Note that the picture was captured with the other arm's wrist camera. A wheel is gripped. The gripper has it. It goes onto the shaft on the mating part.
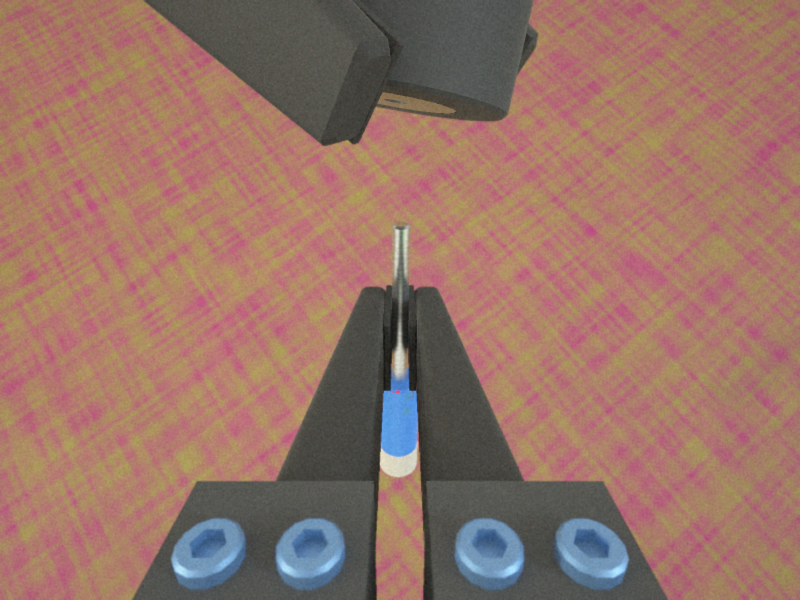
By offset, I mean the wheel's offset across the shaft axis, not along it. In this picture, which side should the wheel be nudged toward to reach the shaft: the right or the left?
It should be nudged toward the right.
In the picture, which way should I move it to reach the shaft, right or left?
right
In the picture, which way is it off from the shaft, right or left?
left
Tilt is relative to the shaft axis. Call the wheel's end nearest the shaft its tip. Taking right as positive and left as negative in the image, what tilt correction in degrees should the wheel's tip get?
9°
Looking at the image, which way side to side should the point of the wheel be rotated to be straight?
Right
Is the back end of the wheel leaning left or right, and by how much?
Right, 9°
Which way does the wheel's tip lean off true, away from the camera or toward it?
Toward
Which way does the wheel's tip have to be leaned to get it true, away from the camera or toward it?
Away
